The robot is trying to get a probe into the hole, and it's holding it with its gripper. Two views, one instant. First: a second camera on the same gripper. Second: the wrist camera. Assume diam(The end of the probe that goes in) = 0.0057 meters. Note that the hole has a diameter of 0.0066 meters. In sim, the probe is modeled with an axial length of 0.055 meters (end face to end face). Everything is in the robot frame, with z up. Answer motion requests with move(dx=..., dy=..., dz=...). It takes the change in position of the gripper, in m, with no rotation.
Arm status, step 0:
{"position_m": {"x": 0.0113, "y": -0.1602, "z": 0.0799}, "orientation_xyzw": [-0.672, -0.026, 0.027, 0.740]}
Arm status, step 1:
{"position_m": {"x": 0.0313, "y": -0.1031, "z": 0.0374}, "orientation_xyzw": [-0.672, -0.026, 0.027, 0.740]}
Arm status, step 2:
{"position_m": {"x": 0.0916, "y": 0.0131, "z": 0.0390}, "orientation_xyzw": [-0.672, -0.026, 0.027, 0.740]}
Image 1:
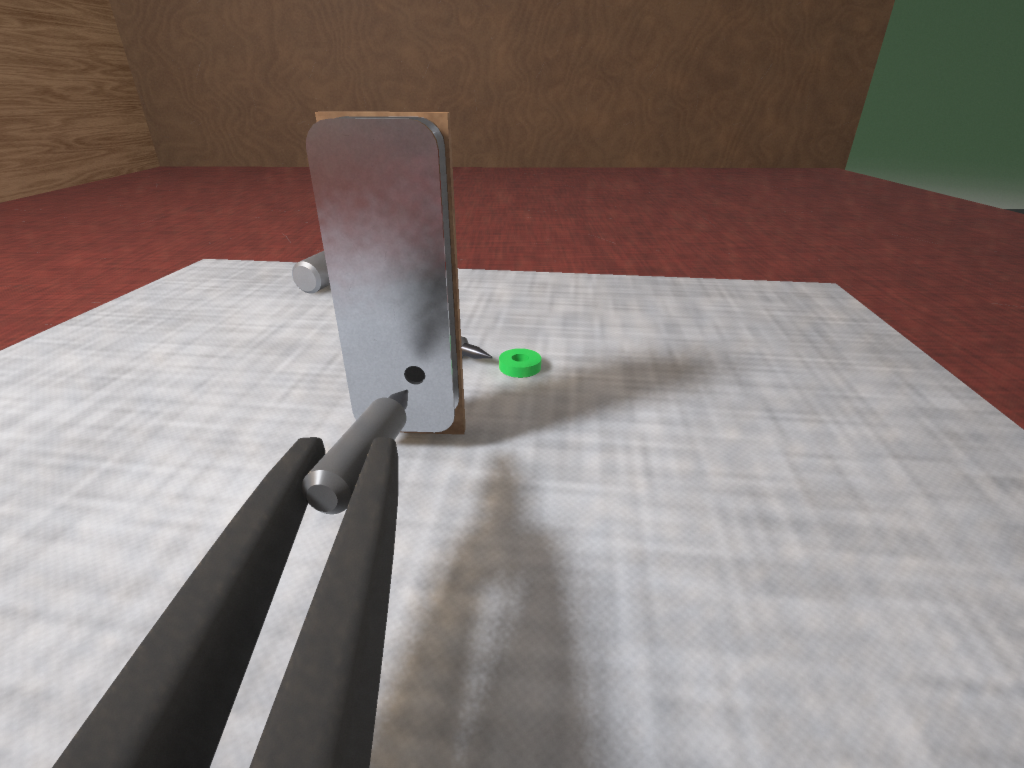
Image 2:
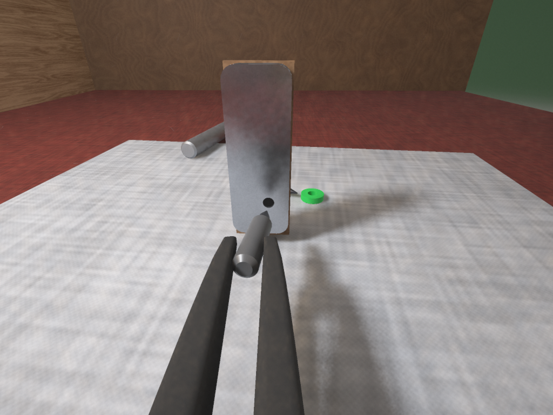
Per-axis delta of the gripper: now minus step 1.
{"x": 0.0603, "y": 0.1162, "z": 0.0016}
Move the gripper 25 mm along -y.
move(dx=0.0000, dy=-0.0250, dz=0.0000)
